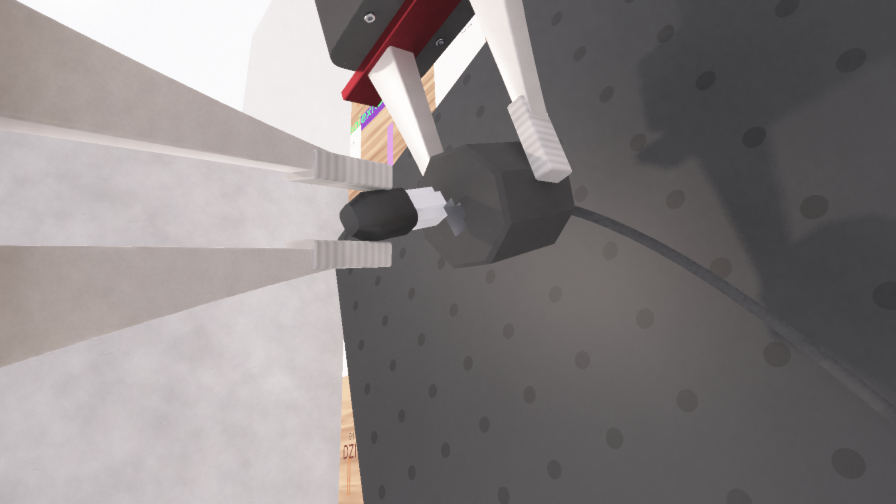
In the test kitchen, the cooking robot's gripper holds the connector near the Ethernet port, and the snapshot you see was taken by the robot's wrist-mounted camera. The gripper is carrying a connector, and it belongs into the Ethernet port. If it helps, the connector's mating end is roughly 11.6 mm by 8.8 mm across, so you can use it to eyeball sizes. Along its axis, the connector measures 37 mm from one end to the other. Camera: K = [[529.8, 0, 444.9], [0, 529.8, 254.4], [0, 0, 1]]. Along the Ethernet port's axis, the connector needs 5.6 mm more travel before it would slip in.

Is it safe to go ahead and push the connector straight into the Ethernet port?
No. Shift the connector 5.1 mm down in the image and 2.5 mm towards the camera. Then guide it straight in.
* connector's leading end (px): (434, 205)
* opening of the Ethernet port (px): (453, 217)
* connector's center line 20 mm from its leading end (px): (391, 213)
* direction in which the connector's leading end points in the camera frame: [0.68, -0.18, 0.71]
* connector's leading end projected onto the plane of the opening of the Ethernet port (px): (445, 204)
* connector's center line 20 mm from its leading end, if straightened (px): (391, 213)
